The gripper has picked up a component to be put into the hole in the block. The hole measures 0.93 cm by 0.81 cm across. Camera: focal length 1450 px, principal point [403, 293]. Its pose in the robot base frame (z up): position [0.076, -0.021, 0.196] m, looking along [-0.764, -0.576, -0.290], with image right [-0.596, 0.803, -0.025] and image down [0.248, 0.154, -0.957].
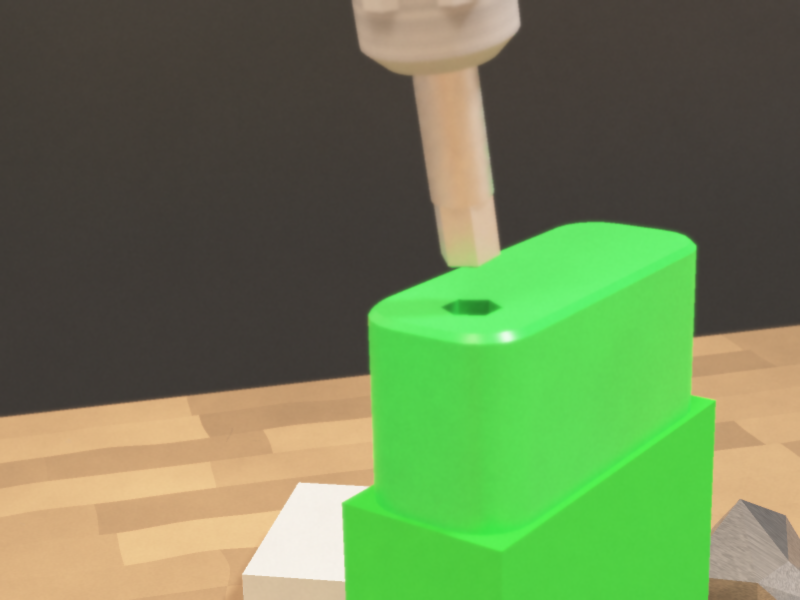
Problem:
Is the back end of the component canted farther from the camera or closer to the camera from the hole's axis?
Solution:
Closer
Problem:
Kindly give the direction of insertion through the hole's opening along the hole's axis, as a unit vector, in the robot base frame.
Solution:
[0.00, 0.00, -1.00]
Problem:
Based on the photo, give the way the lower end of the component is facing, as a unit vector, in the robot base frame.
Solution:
[-0.22, -0.01, -0.98]
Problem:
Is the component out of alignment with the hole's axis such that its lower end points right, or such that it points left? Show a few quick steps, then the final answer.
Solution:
Lower end at [471, 257]
30 mm back along its center line: [443, 61]
If it were straight, that would be at [468, 50]
The difference has a component of 24.9 px left
At about 7.23 px/mm, that's 24.9 / 7.23 = 3.4 mm
Its back end leans asin(3.4 / 30) = 7° that way, so its lower end points right
=> Right
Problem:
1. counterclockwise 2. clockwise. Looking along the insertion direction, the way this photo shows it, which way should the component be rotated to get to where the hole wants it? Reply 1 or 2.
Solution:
1
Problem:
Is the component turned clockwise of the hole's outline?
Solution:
Yes.
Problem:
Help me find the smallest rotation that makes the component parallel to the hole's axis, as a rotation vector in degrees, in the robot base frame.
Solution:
[1, -13, 0]
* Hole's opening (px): [471, 307]
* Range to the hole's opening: 21.5 cm
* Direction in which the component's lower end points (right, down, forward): [0.15, 0.88, 0.46]
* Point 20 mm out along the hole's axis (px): [470, 174]
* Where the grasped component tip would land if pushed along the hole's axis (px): [471, 307]
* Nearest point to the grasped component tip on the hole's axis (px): [471, 257]
